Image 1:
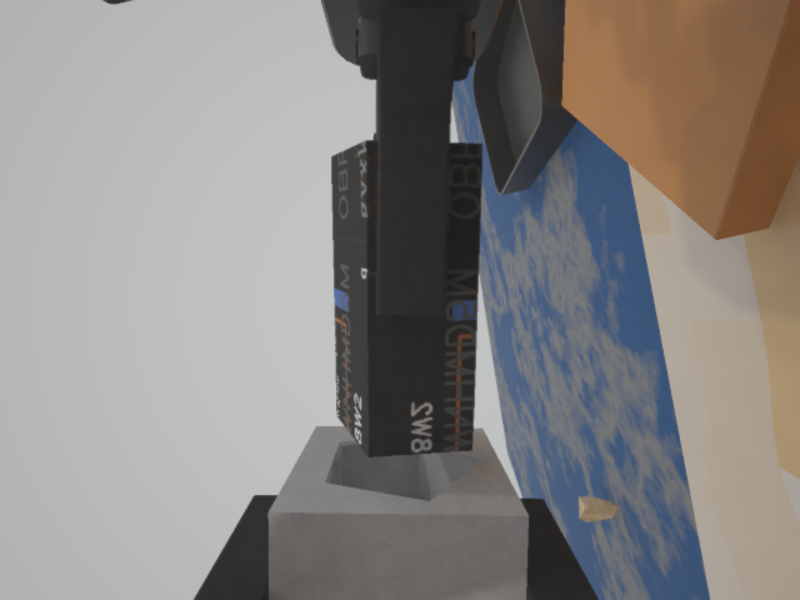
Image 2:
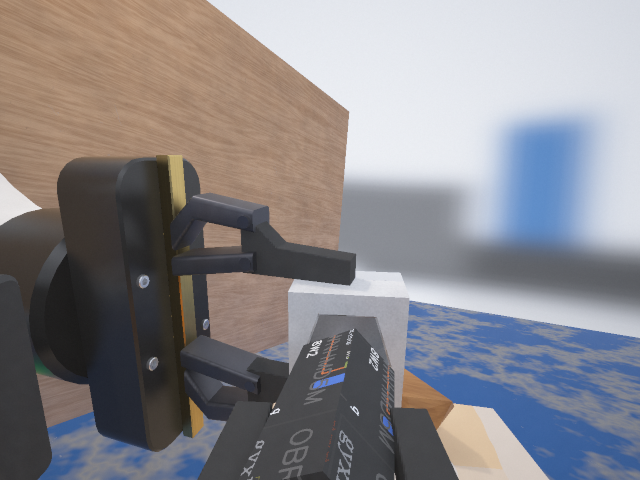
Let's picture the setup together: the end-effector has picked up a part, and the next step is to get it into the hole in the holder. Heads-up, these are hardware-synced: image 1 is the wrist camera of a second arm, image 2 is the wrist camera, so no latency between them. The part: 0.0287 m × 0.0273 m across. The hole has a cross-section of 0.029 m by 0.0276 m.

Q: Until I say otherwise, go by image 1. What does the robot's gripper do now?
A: Tilt the part's back end 6° farther from the camera, pivoting on its tip. Twist it 26° clockwise, as seen from its back end. Move the part 2 mm left. Then guide it straight in.
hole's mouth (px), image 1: (399, 461)
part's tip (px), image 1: (410, 422)
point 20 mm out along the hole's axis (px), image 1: (400, 360)
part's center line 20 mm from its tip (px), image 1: (411, 322)
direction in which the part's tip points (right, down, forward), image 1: [0.00, 0.99, 0.17]
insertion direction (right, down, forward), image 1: [-0.01, 1.00, 0.06]
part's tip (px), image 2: (345, 371)
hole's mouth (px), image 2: (346, 351)
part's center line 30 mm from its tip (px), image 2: (327, 446)
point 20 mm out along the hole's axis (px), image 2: (344, 390)
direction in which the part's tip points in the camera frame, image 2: [0.20, -0.23, 0.95]
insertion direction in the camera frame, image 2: [0.10, -0.24, 0.97]
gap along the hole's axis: 8 mm
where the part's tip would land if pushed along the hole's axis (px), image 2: (345, 357)
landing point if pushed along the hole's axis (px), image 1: (409, 461)
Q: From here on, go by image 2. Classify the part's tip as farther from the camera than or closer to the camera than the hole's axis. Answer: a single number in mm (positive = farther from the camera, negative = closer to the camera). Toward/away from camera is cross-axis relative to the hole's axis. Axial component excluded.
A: 2
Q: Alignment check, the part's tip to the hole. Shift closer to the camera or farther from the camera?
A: closer
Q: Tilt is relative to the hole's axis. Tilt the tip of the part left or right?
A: Left
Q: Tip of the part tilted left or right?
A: Right
